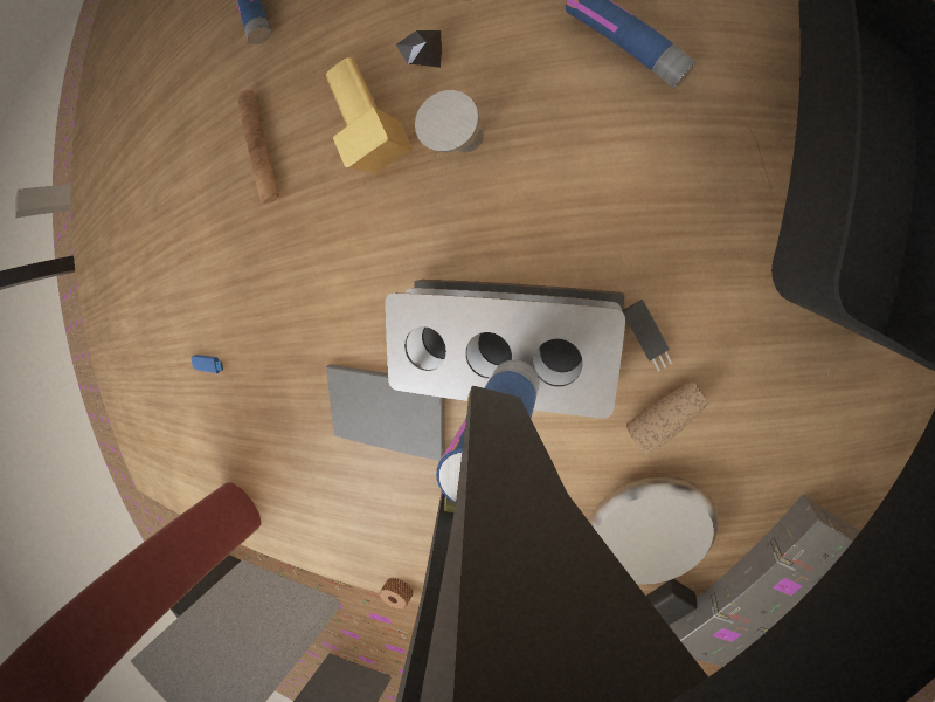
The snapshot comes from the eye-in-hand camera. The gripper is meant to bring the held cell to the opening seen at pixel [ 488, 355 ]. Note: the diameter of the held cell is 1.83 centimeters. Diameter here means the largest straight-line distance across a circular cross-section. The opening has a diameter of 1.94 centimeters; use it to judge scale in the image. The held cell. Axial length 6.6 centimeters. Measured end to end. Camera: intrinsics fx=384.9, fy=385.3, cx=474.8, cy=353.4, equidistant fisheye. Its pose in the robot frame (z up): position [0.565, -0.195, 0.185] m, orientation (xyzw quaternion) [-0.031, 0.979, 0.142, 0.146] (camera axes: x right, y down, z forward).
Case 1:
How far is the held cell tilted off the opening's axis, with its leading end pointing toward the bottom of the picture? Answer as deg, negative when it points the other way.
-0.8

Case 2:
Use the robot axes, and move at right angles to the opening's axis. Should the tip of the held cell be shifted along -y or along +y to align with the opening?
-y

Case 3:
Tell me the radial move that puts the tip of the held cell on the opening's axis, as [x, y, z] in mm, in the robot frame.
[13.0, -7.0, 0.0]

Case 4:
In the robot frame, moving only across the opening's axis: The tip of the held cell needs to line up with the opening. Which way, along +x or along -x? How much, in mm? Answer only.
+x, 13.0 mm

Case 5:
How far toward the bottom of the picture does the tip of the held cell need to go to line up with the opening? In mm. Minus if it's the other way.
-7.2

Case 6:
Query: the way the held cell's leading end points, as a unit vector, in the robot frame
[0.05, -0.01, -1.00]

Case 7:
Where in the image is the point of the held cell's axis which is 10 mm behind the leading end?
(511, 392)

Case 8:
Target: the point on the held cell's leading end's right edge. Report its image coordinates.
(539, 384)

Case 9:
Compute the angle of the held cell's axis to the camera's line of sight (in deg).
22.6°

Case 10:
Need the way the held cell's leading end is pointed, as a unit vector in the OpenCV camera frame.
[0.24, -0.29, 0.93]

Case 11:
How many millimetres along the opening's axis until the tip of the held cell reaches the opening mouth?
7.7 mm

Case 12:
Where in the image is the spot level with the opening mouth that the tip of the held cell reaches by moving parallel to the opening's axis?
(519, 375)

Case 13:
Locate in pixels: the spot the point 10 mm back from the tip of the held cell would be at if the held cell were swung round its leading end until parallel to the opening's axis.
(509, 391)
